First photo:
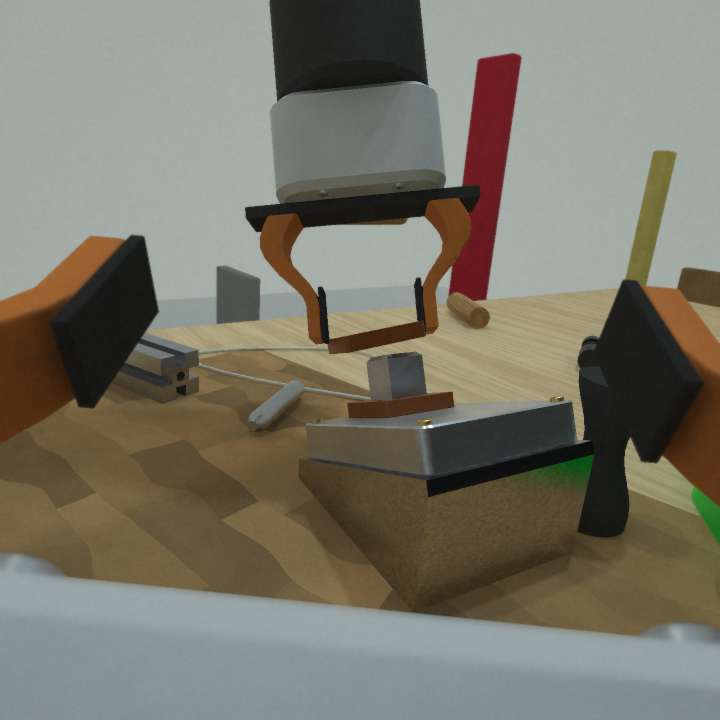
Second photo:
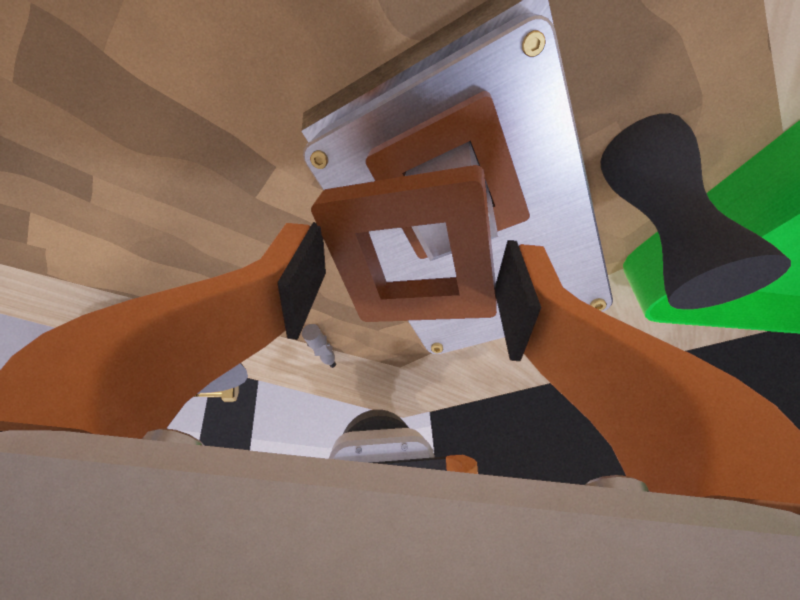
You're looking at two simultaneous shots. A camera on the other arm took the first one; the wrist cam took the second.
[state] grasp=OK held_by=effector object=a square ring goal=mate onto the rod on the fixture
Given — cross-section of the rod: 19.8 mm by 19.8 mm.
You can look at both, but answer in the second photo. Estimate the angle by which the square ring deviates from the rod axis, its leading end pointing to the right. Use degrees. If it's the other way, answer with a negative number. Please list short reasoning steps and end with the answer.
Leading end at [414, 247]
10 mm back along its center line: [407, 272]
If it were straight, that would be at [411, 269]
The difference has a component of 3.5 px to the left
At about 4.24 px/mm, that's 3.5 / 4.24 = 0.8 mm
Its back end leans asin(0.8 / 10) = 5° that way, so its leading end points to the right
Final answer: 5
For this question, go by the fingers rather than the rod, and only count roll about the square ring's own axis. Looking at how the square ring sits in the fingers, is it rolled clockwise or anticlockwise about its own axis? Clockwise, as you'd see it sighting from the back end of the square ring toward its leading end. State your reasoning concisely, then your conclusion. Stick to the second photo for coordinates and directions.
Across its leading end, its midline runs from [346, 254] to [491, 239]
Square in the fingers, that would run from [342, 235] to [489, 259]
So it's rolled about 18° anticlockwise
Final answer: Anticlockwise
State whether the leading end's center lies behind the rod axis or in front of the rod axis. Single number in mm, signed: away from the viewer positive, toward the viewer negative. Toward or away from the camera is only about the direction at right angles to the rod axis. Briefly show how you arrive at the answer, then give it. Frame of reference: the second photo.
The second photo: leading end at [414, 247], rod at [449, 223]
The first photo: leading end at [375, 345], rod at [393, 354]
Let g be the gap along the axis, d the offset away from the second photo's camera, and s the offset to the right in the second photo
s ≈ -8.3 mm
In the second photo it looks 6.0 mm out along the axis: 0.46 g + 0.88 d + 0.08 s = 6.0
In the first photo it looks 5.2 mm out along the axis: 1.0 g + 0.04 d = 5.2
Solving: g = 5.0 mm, d = 5.0 mm
Final answer: 5.0
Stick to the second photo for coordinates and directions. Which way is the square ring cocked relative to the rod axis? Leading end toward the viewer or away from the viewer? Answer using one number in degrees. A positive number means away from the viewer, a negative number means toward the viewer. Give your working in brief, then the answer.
If it were straight, the square ring would be seen about 32° from end-on
It's seen about 37° from end-on
Its back end leans 37 - 32 = 5° away from the viewer, so its leading end points toward the viewer
Final answer: -5
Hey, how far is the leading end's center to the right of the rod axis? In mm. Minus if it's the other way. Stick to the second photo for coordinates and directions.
-8.3
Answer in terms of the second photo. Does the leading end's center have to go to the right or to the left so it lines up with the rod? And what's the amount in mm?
Right, 8.3 mm
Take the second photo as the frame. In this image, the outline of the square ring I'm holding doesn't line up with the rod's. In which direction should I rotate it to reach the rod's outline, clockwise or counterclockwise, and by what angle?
Counterclockwise, 14°.
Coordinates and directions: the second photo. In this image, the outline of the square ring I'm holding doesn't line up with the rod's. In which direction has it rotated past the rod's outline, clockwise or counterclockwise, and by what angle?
Clockwise, 14°.
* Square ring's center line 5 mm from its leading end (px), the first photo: [373, 335]
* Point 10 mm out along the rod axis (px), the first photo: [390, 334]
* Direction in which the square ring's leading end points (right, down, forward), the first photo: [0.20, 0.98, 0.05]
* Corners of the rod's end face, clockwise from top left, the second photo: [407, 209], [467, 183], [489, 237], [433, 257]
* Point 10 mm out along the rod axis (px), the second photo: [448, 243]
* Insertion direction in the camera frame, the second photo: [0.11, -0.63, 0.77]
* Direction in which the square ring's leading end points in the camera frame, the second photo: [0.19, -0.69, 0.70]
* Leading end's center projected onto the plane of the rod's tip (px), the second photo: [416, 237]
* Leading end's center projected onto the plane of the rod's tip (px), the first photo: [376, 356]
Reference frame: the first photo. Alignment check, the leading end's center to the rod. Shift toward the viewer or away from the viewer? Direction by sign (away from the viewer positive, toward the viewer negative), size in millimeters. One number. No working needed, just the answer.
5.3
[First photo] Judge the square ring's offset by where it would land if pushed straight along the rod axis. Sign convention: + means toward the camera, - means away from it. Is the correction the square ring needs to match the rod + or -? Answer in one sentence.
The correction is -.
